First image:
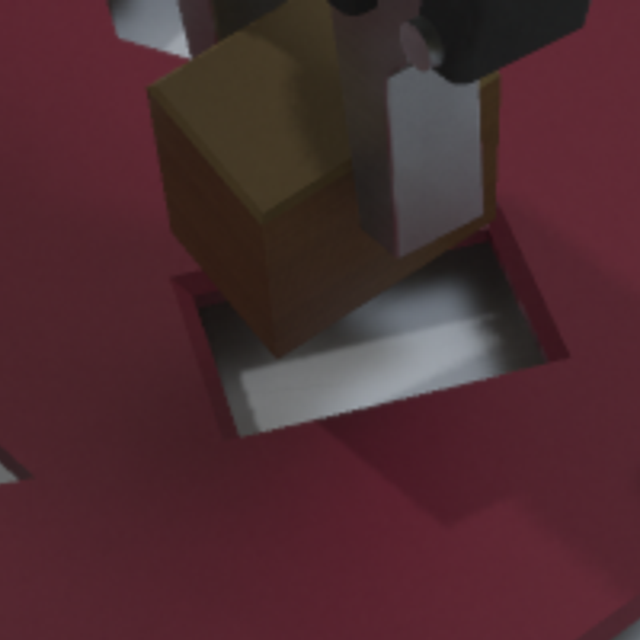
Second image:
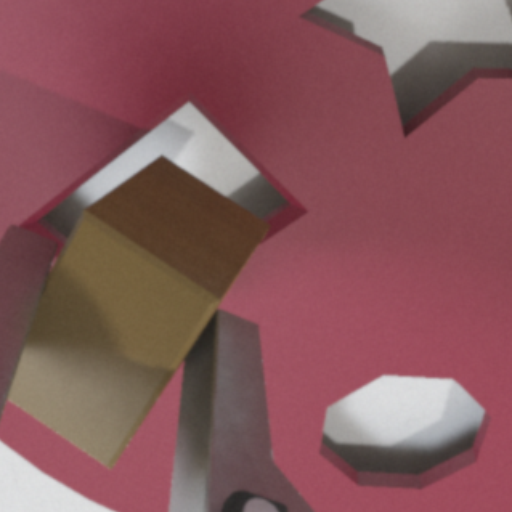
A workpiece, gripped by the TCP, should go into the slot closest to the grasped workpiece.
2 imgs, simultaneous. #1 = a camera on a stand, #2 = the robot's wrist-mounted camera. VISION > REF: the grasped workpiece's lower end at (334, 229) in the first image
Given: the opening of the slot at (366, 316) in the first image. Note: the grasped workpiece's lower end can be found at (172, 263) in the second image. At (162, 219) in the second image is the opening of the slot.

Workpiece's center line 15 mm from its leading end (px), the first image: (329, 153)
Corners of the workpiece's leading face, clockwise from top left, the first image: (181, 236), (387, 107), (485, 221), (279, 355)
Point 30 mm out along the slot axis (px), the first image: (334, 93)
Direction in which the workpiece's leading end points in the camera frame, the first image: [-0.07, 0.34, 0.94]
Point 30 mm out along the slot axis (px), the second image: (141, 346)
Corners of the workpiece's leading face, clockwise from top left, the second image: (165, 159), (265, 225), (178, 360), (86, 298)
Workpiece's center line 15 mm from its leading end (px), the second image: (137, 302)
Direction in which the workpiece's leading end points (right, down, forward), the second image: [0.23, -0.26, 0.94]
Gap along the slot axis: 11.5 mm
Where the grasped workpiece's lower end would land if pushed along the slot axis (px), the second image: (178, 220)
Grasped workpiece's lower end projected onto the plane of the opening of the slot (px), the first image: (346, 310)
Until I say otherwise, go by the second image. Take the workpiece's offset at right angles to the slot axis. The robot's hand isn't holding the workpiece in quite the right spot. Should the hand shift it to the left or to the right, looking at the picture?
It should shift it to the left.
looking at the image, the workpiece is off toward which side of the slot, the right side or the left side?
the right side
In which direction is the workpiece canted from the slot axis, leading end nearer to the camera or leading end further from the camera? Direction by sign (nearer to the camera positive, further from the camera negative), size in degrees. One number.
-14.6
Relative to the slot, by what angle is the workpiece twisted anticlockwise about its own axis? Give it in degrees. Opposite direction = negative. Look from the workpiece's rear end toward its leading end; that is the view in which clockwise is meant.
+21.1
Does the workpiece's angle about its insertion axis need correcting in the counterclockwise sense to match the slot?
No.
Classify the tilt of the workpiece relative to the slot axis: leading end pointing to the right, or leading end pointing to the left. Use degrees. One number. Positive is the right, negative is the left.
+16.1
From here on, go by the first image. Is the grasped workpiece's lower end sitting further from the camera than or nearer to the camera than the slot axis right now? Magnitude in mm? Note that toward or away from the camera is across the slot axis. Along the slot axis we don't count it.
1.6 mm further
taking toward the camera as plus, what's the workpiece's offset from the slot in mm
-1.6 mm
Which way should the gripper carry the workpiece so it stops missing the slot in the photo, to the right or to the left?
It should carry it to the right.
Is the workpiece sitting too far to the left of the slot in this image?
Yes
